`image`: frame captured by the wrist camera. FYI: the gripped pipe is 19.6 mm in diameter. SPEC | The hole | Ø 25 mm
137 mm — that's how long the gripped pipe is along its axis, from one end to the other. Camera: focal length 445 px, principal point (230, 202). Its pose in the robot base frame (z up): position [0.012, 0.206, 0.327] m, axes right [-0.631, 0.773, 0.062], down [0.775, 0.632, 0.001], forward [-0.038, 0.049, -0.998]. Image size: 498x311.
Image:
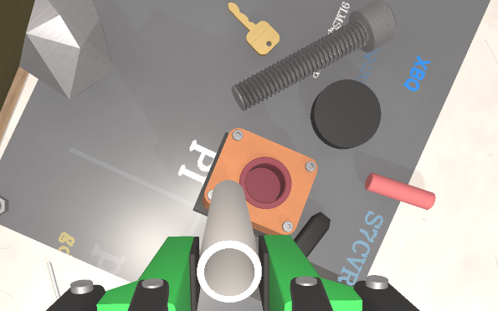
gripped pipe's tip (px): (228, 195)
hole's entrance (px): (265, 182)
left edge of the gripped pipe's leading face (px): (212, 195)
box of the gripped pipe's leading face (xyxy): [212, 179, 244, 211]
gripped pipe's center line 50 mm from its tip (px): (228, 212)
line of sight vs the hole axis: 15°
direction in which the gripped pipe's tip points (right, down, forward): [-0.01, -0.18, 0.98]
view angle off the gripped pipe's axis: 10°
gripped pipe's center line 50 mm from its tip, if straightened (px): (239, 181)
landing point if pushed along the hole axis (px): (227, 197)

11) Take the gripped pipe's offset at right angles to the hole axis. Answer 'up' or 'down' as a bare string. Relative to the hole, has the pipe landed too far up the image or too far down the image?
down

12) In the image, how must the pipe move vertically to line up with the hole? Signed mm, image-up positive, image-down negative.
+9 mm

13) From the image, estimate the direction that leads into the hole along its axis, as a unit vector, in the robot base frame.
[0.13, 0.04, -0.99]

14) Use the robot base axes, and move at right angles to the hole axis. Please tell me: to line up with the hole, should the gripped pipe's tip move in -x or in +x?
-x

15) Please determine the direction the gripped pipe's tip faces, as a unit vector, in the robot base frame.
[-0.17, -0.07, -0.98]

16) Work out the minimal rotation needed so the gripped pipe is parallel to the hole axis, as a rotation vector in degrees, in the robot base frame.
[6, -18, 0]

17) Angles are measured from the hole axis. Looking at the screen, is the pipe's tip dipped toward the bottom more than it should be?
No

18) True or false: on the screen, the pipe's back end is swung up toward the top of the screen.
False

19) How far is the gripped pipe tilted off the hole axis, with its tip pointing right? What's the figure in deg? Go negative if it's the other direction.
6

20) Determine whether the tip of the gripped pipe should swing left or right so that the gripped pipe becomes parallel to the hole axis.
left
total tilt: 19°
